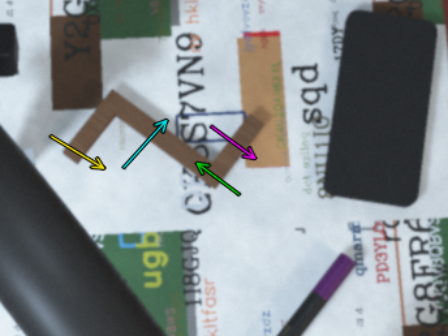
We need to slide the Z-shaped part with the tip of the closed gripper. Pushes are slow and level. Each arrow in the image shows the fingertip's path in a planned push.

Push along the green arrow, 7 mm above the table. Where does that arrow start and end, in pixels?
From [238, 194] to [197, 163]

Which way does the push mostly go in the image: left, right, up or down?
left

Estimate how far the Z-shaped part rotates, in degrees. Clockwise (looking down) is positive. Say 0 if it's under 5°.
0
